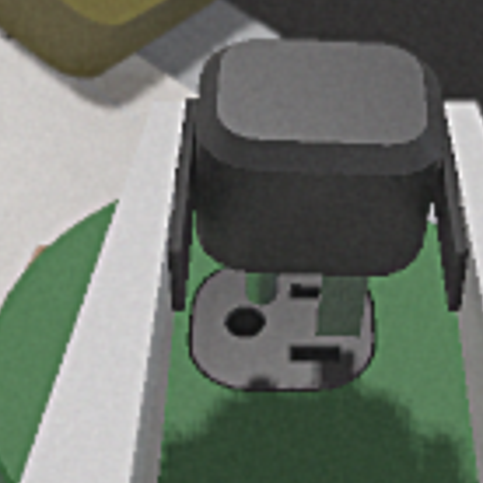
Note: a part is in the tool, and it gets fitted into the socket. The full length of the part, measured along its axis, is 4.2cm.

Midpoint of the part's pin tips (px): [301, 295]
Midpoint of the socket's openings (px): [282, 321]
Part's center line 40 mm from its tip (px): [321, 100]
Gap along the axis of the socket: 13.1 mm
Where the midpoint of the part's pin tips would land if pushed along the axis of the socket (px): [300, 354]
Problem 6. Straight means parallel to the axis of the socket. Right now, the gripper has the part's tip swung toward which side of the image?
Left
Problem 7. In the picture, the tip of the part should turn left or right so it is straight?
right
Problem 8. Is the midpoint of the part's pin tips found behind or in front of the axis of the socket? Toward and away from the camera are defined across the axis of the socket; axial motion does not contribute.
In front
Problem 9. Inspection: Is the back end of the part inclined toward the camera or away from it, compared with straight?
The back end is inclined 6° toward the camera.
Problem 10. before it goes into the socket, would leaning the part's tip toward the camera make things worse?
no
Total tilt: 7°
